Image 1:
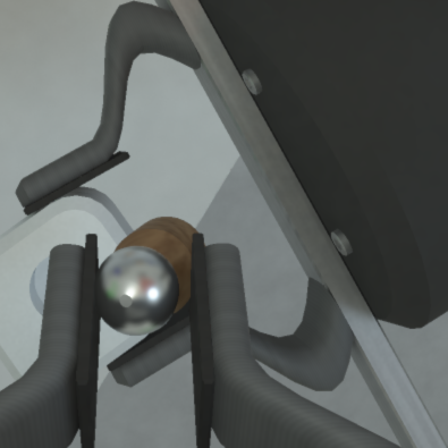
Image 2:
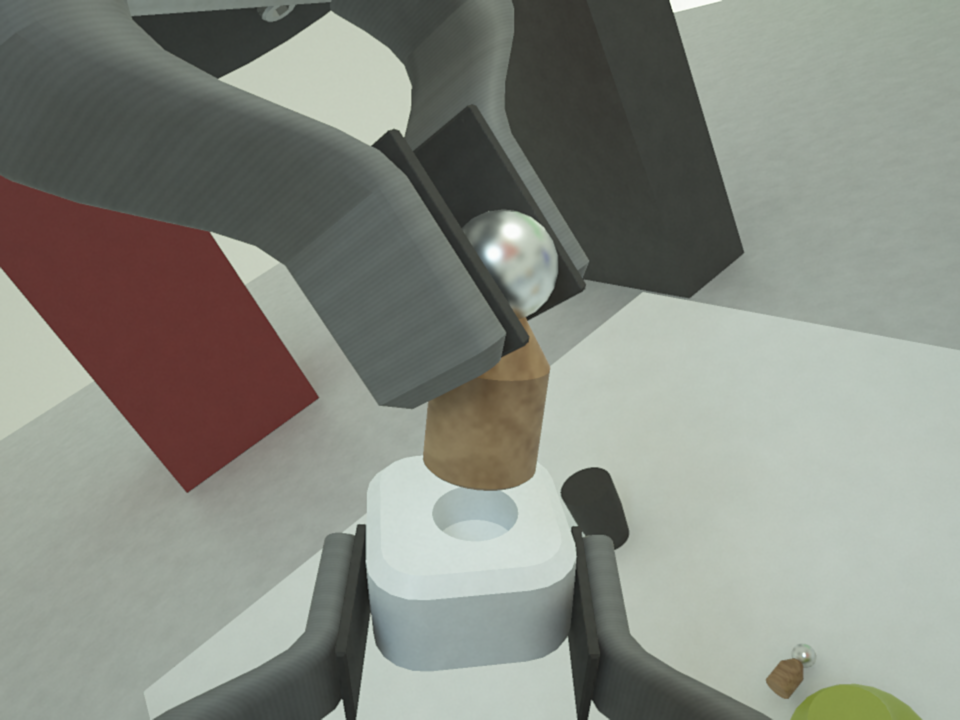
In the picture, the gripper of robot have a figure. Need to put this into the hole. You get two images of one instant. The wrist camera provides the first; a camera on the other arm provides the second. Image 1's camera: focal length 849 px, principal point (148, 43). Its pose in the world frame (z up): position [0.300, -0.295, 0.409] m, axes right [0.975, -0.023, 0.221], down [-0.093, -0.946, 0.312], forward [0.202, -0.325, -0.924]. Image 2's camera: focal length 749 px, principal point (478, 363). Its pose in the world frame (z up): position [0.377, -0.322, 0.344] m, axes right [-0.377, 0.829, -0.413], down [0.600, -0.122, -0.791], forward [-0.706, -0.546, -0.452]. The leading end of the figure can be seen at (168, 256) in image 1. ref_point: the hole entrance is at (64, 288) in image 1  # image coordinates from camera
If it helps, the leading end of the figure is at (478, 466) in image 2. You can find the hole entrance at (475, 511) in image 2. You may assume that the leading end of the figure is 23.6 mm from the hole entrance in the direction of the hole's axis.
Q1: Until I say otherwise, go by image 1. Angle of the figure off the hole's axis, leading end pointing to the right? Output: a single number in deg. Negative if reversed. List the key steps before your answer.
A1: Leading end at (168, 256)
20 mm back along its center line: (139, 286)
If it were straight, that would be at (172, 287)
The difference has a component of 32.9 px to the left
At about 7.65 px/mm, that's 32.9 / 7.65 = 4.3 mm
Its back end leans asin(4.3 / 20) = 12° that way, so its leading end points to the right
Final answer: 12
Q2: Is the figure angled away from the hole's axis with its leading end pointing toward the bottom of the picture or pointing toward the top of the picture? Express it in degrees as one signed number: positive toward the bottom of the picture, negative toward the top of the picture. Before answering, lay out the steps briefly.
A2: Leading end at (168, 256)
20 mm back along its center line: (139, 286)
If it were straight, that would be at (172, 287)
The difference has a component of 0.7 px toward the top of the picture
At about 7.74 px/mm, that's 0.7 / 7.74 = 0.1 mm
Its back end leans asin(0.1 / 20) = 0° that way
Final answer: 0
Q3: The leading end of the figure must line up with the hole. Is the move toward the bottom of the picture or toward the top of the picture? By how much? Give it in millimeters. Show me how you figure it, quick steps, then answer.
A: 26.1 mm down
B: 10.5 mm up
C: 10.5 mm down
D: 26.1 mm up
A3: Leading end at (168, 256), hole at (64, 288)
Gap along the axis ≈ 23.6 mm
Pushed straight in, it lands at (164, 229)
Its miss has a component of 58.3 px toward the top of the picture
Scale that way ≈ 5.57 px/mm
Offset = 58.3 / 5.57 = 10.5 mm
Final answer: C
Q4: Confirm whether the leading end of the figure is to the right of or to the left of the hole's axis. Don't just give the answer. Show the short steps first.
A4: Leading end at (168, 256), hole at (64, 288)
Gap along the axis ≈ 23.6 mm
Pushed straight in, it lands at (164, 229)
Its miss has a component of 99.8 px to the right
Scale that way ≈ 5.51 px/mm
Offset = 99.8 / 5.51 = 18.1 mm
Final answer: Right
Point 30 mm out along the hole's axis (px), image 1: (45, 338)
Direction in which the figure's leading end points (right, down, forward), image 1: [0.21, 0.05, 0.98]
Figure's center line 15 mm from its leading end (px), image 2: (494, 334)
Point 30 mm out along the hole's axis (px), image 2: (474, 329)
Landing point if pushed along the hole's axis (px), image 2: (478, 621)
